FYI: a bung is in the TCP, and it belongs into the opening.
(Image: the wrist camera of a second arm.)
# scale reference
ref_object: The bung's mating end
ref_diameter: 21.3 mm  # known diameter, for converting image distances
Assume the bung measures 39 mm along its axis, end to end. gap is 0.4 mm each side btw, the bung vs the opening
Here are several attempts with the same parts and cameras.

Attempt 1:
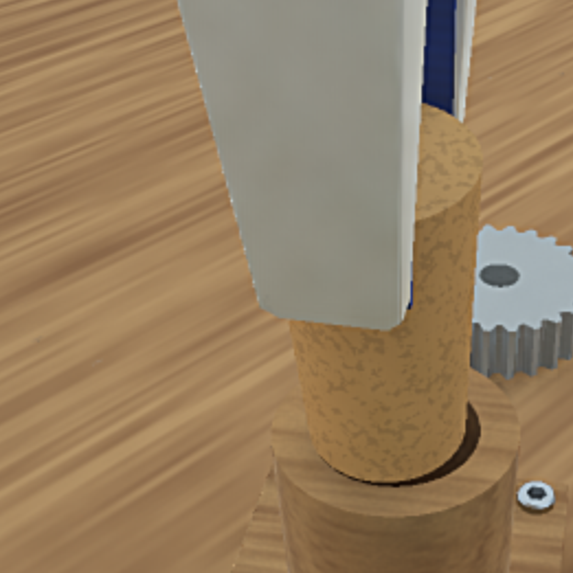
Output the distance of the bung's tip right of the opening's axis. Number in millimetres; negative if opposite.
-1
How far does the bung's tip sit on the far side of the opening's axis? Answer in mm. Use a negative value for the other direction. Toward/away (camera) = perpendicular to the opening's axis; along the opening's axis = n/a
-2
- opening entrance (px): (396, 428)

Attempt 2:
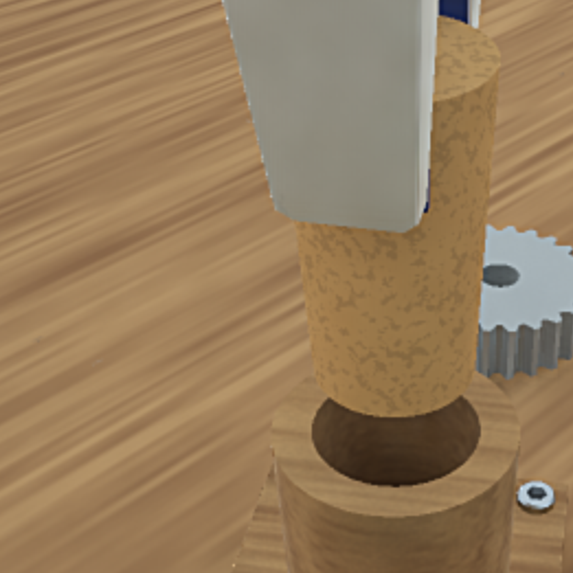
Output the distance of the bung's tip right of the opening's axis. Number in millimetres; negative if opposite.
0
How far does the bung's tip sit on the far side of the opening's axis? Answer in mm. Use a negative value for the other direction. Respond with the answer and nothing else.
0
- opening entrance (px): (396, 428)

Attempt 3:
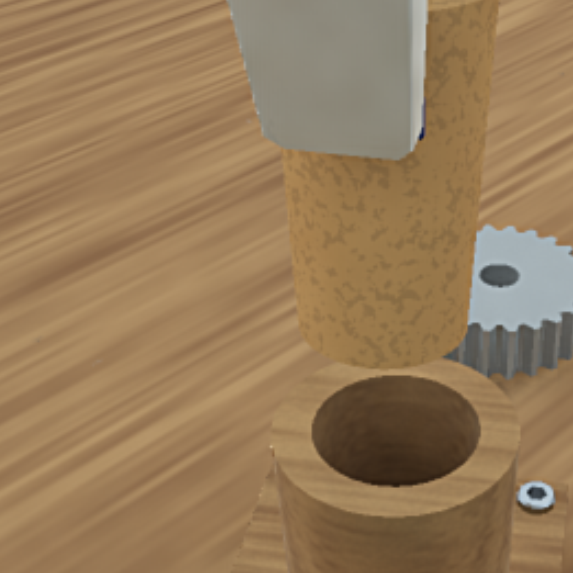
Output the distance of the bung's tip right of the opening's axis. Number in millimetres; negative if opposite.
-1
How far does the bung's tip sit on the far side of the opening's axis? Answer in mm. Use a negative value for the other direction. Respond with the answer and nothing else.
-1
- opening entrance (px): (396, 428)
